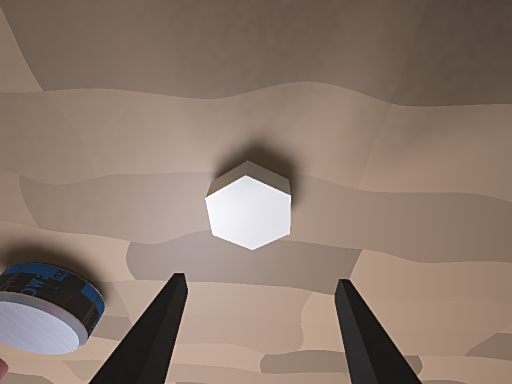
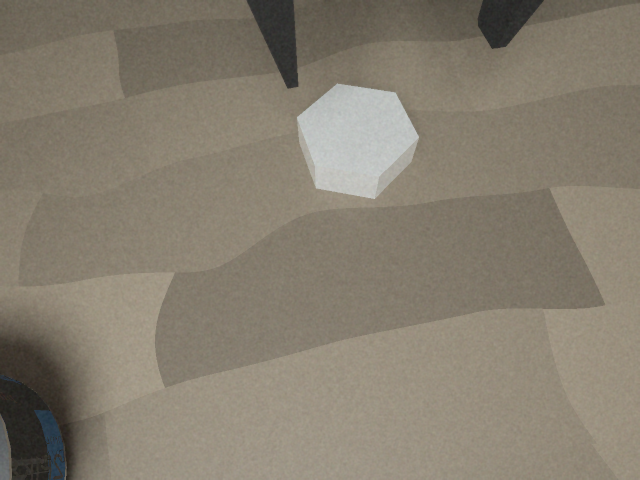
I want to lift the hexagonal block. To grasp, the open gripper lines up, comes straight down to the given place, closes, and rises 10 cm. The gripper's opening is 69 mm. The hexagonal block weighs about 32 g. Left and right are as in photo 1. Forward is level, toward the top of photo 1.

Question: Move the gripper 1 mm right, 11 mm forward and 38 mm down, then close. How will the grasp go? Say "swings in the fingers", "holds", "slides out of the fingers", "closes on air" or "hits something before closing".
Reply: closes on air

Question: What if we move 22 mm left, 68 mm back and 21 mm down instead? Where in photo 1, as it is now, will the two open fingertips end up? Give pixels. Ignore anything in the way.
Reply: (178, 319) and (279, 323)

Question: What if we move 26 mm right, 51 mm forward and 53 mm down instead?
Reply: (247, 135) and (380, 138)
